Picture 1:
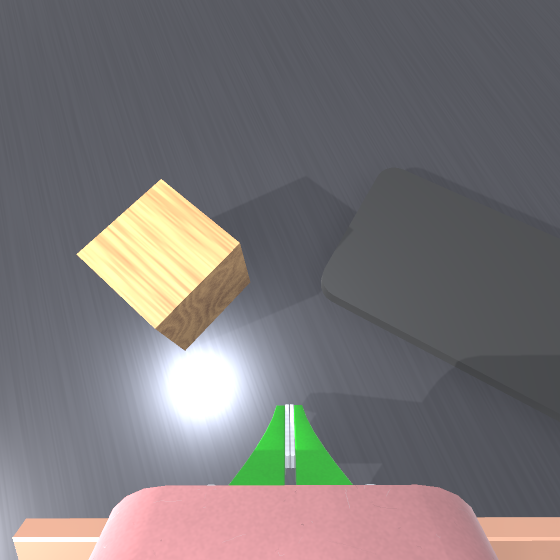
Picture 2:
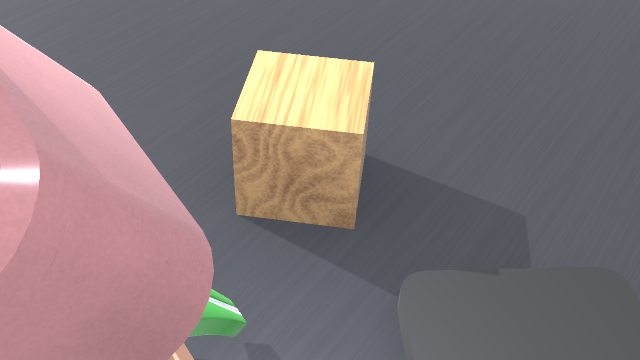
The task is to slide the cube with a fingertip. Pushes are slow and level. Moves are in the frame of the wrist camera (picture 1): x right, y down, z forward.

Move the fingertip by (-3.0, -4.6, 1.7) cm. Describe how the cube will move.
It slides, and turns counterclockwise by about 15° (seen from above).

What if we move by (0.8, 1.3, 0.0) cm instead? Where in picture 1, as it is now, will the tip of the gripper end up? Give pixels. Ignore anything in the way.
(312, 445)

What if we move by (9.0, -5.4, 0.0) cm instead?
(534, 260)
